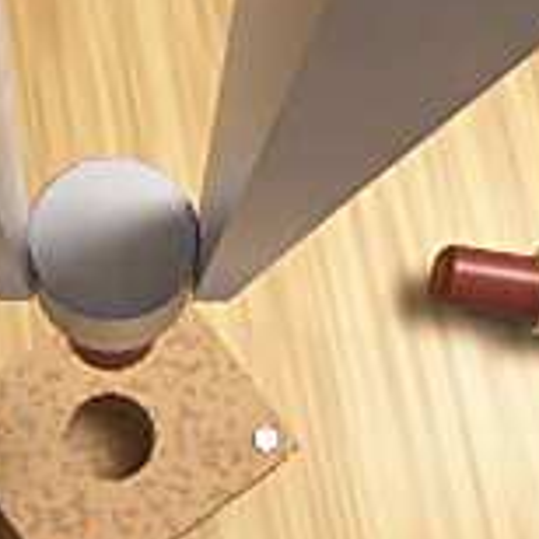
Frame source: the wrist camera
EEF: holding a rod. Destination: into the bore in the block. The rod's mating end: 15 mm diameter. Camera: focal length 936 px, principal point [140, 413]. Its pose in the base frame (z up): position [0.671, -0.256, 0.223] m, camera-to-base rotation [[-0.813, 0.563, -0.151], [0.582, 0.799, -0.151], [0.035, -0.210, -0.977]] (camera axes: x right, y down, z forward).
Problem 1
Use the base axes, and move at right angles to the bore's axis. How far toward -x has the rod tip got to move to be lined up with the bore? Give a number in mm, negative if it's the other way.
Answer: -5.3

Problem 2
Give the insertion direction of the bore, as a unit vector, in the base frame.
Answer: [0.00, 0.00, -1.00]

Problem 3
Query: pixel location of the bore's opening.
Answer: [110, 436]

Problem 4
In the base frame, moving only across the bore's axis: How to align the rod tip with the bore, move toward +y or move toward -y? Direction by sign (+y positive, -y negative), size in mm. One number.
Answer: 7.6

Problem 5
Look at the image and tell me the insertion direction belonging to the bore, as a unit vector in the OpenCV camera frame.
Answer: [-0.04, 0.21, 0.98]

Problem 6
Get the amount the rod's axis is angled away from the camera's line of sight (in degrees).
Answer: 17.3°

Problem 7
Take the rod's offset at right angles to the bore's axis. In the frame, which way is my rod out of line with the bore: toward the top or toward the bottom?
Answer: top

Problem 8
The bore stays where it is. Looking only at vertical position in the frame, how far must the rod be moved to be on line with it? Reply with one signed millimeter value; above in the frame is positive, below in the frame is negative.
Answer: -9.3 mm

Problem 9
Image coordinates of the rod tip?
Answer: [111, 329]

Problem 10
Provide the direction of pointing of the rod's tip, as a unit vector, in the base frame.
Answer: [0.00, 0.00, -1.00]

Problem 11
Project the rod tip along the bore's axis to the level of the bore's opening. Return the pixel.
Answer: [110, 392]

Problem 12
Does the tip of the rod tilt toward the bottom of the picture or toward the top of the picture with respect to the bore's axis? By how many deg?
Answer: 0.0°

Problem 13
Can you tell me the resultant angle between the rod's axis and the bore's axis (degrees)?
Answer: 0.0°
